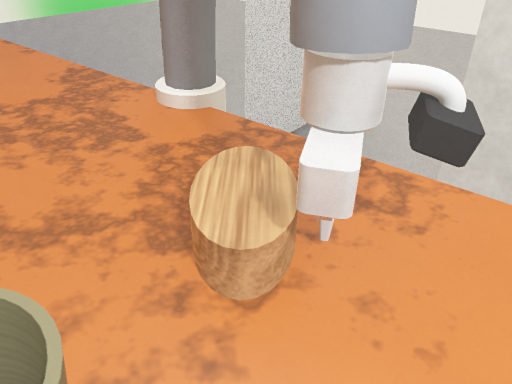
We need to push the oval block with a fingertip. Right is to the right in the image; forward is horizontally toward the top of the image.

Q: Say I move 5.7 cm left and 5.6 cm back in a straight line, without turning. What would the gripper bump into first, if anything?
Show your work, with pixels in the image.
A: Path of the gripper's tip: (324, 235) to (242, 291)
Height above the table: 0.9 cm to 0.9 cm
After 2.5 cm, a finger hits the oval block at (296, 209).
Answer: The oval block
